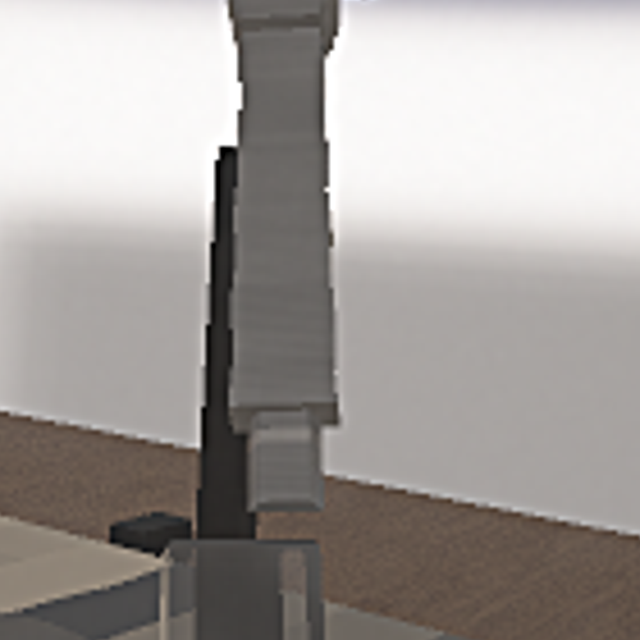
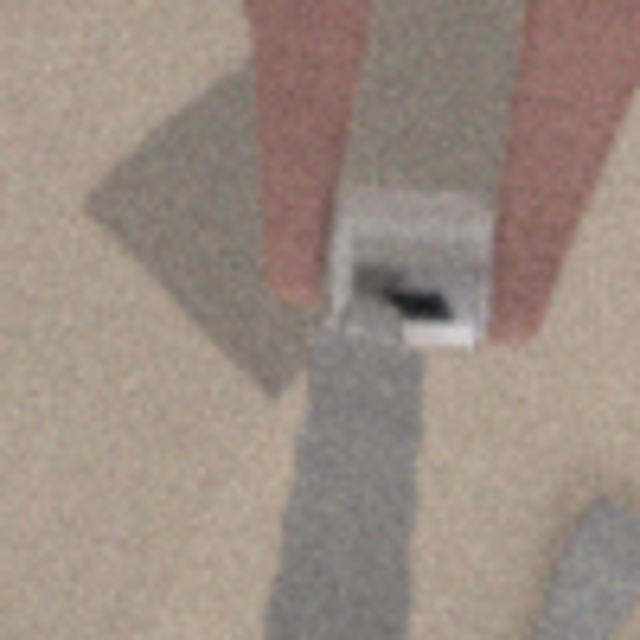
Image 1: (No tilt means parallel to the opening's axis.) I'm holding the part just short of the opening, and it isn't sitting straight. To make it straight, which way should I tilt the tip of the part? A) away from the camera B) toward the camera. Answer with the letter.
A

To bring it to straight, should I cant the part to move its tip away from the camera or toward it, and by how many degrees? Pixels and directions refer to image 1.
Tip away from the camera, 16°

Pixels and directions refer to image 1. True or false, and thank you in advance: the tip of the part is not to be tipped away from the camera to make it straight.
False

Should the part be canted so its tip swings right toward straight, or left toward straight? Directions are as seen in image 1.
Right

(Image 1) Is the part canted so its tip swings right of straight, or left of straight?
Left

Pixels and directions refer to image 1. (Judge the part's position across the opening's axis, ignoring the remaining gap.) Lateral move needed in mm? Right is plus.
-3.5 mm

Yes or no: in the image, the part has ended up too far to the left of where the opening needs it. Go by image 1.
No
